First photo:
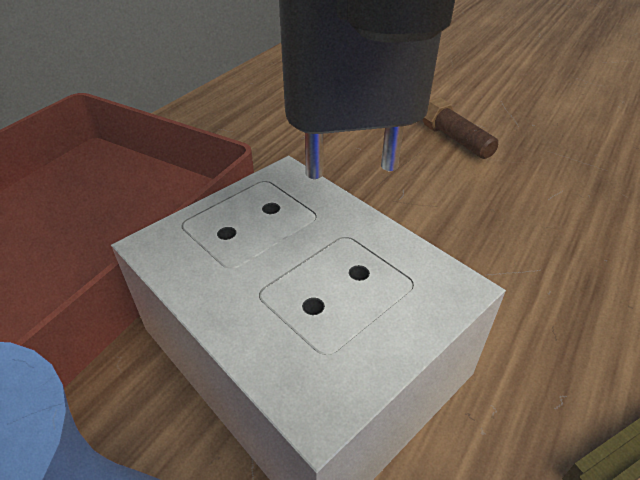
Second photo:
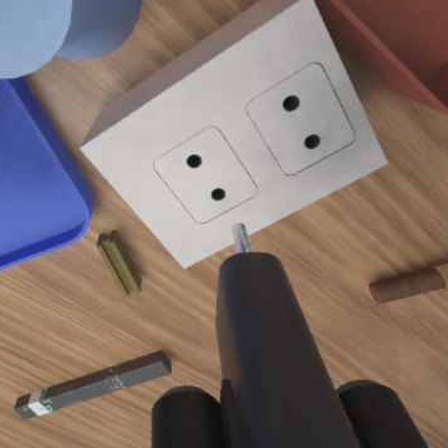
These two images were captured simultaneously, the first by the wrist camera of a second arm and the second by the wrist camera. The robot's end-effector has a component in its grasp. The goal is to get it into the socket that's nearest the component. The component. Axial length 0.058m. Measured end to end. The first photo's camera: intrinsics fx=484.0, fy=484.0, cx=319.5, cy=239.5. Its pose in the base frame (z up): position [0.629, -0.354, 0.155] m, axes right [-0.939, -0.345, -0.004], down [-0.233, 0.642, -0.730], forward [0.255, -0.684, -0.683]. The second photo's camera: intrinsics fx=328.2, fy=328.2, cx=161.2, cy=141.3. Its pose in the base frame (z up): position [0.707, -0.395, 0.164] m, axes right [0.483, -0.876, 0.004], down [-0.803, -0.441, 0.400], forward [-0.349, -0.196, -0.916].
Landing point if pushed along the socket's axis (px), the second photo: [216, 186]

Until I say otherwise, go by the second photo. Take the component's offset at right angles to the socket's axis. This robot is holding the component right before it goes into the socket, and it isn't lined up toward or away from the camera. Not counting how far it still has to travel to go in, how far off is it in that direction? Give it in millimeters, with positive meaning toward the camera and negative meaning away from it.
-4.9 mm
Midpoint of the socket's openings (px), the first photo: [337, 289]
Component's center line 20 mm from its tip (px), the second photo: [250, 308]

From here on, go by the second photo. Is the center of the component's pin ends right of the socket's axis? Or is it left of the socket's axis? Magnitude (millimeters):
2.9 mm right

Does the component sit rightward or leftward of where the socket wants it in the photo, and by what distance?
Rightward, 2.9 mm
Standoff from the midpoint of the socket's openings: 38.8 mm
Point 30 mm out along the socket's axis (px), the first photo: [339, 210]

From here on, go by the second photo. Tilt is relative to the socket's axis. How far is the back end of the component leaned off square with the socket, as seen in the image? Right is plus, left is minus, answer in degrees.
-2°

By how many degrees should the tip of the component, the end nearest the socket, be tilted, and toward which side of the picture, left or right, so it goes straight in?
2° to the left

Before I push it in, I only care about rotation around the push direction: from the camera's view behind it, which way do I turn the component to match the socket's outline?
Counterclockwise

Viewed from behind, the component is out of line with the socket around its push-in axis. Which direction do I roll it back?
Counterclockwise
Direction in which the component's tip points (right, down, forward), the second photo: [0.03, -0.40, 0.92]
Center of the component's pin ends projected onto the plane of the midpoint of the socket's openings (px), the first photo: [347, 277]
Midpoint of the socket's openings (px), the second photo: [206, 178]
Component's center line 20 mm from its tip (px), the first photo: [356, 97]
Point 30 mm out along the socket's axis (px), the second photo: [218, 224]
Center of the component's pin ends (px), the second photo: [235, 252]
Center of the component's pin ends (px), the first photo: [352, 171]

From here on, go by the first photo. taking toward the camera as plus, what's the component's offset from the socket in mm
-4.9 mm

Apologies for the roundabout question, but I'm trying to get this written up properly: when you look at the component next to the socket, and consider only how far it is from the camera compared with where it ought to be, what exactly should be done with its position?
Move it closer to the camera
